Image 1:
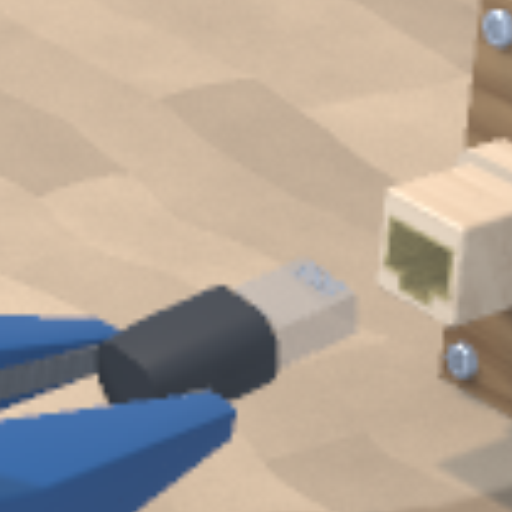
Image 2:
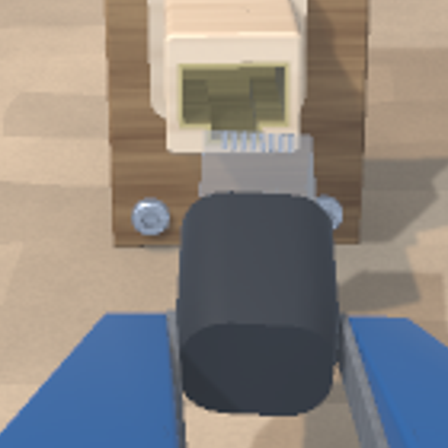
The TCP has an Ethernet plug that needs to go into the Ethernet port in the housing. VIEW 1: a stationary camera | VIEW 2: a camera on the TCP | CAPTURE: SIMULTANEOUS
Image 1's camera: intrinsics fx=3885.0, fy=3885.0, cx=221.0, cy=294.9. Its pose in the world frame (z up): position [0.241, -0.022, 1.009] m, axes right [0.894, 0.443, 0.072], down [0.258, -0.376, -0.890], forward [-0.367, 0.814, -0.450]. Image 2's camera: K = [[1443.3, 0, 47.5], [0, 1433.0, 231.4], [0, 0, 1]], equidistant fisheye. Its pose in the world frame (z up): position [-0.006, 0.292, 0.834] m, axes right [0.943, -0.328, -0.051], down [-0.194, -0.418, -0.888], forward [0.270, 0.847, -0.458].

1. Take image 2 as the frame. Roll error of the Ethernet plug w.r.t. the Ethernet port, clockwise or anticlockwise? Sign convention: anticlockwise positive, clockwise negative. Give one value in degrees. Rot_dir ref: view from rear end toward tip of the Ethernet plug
-3

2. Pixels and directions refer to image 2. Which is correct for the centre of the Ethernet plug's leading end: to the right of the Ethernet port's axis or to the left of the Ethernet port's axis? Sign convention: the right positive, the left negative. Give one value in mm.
+1.5

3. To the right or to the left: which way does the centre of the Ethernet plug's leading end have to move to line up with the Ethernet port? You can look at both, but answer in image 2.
Left

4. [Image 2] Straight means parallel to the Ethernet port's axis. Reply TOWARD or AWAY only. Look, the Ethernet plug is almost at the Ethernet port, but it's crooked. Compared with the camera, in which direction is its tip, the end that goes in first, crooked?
TOWARD

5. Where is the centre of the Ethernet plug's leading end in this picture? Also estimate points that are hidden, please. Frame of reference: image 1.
[332, 293]

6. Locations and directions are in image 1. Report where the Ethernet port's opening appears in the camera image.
[418, 258]

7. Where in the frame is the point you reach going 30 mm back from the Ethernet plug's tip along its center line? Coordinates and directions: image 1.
[157, 373]

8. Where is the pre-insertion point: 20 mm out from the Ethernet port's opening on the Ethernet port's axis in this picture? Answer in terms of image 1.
[313, 293]

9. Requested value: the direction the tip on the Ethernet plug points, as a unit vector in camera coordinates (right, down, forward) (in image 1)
[0.79, -0.36, 0.49]

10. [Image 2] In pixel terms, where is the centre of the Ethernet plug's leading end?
[255, 156]

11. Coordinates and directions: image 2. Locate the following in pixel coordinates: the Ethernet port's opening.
[233, 95]

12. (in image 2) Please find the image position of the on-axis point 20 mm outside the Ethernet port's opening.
[243, 164]

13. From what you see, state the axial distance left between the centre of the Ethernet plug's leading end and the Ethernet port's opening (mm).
17.8 mm

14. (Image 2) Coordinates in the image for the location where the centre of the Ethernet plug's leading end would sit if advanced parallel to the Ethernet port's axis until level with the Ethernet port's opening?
[246, 95]

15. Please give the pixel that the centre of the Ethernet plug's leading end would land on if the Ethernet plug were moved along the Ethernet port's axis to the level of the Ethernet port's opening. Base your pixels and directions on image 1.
[426, 262]

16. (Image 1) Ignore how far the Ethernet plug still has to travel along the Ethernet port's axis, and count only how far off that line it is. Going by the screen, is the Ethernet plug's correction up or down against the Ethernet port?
The correction is up on the screen.

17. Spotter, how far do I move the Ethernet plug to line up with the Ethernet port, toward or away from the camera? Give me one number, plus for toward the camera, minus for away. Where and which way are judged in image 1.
-1.2 mm

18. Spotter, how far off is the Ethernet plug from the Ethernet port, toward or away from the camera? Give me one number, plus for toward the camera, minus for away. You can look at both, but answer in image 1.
+1.2 mm

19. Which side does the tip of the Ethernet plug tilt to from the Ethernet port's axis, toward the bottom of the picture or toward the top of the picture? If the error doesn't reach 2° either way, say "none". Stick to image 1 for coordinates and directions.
Up

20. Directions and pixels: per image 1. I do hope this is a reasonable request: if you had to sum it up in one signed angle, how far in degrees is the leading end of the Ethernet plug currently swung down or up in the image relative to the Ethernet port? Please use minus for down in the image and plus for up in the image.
+5°
